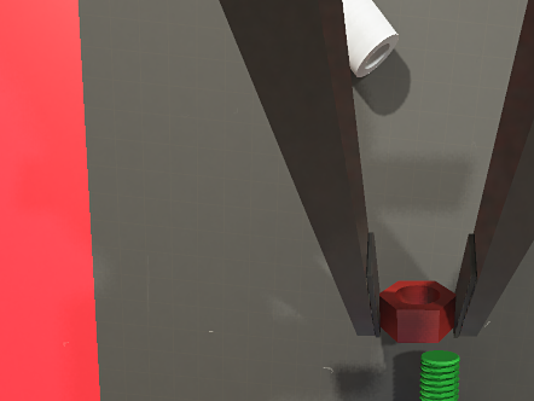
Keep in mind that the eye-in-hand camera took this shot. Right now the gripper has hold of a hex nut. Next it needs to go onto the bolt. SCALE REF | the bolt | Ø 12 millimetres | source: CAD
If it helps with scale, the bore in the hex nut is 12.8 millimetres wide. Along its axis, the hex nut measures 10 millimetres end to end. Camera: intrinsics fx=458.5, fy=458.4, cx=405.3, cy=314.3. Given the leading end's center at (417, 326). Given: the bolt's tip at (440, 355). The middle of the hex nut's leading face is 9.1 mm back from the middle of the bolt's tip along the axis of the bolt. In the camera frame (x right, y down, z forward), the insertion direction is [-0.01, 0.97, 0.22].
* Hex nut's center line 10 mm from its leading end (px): (417, 295)
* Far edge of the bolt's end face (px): (439, 350)
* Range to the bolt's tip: 13.7 cm
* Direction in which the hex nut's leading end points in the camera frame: [-0.01, 0.89, 0.46]
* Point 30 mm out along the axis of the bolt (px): (442, 253)
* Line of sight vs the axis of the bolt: 72°
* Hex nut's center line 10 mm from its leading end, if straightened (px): (417, 292)
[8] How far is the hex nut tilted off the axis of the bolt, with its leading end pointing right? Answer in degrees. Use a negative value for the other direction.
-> -1
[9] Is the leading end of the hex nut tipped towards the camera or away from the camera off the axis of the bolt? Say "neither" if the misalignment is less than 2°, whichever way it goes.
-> Away
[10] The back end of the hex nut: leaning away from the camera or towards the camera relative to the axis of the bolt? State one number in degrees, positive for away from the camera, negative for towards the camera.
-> -15
